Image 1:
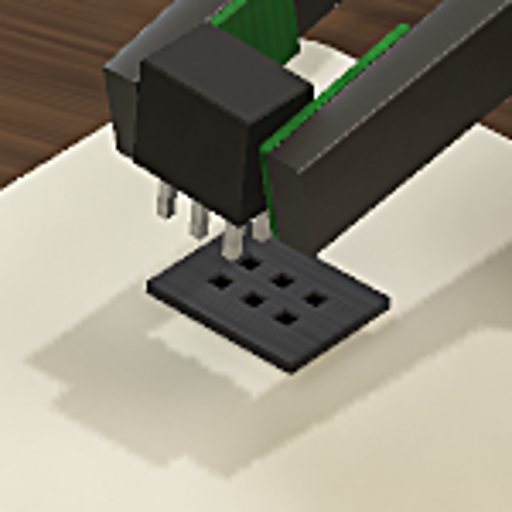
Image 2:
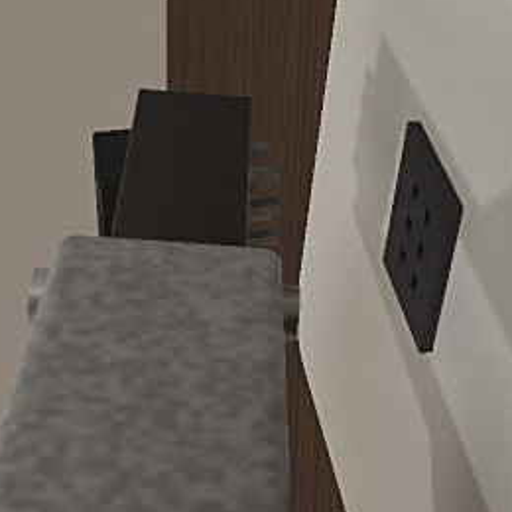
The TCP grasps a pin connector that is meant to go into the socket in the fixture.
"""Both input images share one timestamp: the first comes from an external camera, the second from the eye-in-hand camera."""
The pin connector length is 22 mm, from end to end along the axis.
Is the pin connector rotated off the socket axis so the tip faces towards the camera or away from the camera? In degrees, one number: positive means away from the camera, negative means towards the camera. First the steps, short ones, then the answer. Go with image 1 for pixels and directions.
If it were straight, the pin connector would be seen about 54° from end-on
It's seen about 51° from end-on
Its rear end leans 54 - 51 = 3° towards the camera, so its tip points away from the camera
Answer: 3

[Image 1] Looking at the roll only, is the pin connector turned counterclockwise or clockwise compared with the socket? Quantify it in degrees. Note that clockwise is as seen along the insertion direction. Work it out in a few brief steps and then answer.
Across its tip, its midline runs from (175, 201) to (251, 249)
Matched to the socket, that would run from (175, 201) to (251, 249)
So it's rolled about 0°
Answer: 0°

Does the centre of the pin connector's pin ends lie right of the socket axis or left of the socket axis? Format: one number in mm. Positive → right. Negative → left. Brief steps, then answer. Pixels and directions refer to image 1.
Tip at (213, 225), socket at (268, 289)
Gap along the axis ≈ 15.4 mm
Pushed straight in, it lands at (210, 331)
Its miss has a component of 56.2 px left
Scale that way ≈ 8.6 px/mm
Offset = 56.2 / 8.6 = 6.5 mm
Answer: -6.5

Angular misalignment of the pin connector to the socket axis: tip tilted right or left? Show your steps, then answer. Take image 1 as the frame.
Tip at (213, 225)
20 mm back along its center line: (226, 86)
If it were straight, that would be at (217, 82)
The difference has a component of 8.9 px right
At about 8.92 px/mm, that's 8.9 / 8.92 = 1.0 mm
Its rear end leans asin(1.0 / 20) = 3° that way, so its tip points left
Answer: left

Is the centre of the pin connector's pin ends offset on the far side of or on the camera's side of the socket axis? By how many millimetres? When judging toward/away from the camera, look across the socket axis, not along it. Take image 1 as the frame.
camera's side, 8.6 mm

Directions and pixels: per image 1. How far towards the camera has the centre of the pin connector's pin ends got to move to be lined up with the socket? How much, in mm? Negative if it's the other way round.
-8.6
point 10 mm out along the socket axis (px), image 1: (270, 220)
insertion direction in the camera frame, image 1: [0.02, 0.83, 0.56]
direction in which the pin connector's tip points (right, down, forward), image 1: [-0.03, 0.80, 0.59]
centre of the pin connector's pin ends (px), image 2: (274, 193)
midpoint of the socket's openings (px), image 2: (413, 236)
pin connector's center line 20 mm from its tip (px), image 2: (117, 209)
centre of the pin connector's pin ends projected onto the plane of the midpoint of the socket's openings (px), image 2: (389, 188)

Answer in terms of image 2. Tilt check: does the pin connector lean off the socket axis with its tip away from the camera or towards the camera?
towards

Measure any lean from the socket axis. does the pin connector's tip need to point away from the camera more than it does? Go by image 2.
yes

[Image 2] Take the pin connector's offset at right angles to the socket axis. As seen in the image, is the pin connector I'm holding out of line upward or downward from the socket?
upward

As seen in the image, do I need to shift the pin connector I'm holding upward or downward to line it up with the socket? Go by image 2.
downward
